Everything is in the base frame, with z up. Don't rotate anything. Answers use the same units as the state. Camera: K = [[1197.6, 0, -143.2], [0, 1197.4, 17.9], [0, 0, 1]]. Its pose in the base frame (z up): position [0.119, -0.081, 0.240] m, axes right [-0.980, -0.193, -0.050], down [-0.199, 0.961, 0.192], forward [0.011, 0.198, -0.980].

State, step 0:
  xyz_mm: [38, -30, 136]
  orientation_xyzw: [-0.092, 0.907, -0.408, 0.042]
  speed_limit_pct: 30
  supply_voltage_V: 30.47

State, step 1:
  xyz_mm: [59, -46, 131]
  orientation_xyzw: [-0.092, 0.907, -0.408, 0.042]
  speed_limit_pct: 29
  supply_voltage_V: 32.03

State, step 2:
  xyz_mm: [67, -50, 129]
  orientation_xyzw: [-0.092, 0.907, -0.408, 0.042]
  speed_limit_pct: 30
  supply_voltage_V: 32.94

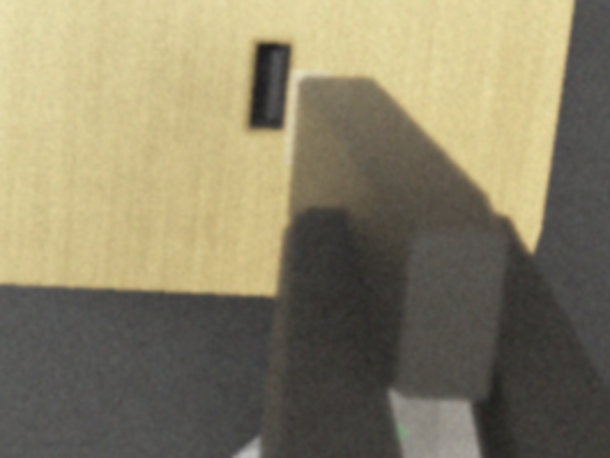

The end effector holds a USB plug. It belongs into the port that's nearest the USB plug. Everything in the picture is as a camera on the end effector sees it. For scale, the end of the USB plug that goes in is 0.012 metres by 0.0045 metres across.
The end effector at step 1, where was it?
[59, -46, 131]
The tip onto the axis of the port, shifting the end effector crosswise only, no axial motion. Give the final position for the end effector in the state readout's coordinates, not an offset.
[67, -50, 129]
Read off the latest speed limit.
30%
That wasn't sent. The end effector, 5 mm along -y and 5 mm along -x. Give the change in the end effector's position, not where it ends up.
[-5, -5, 0]
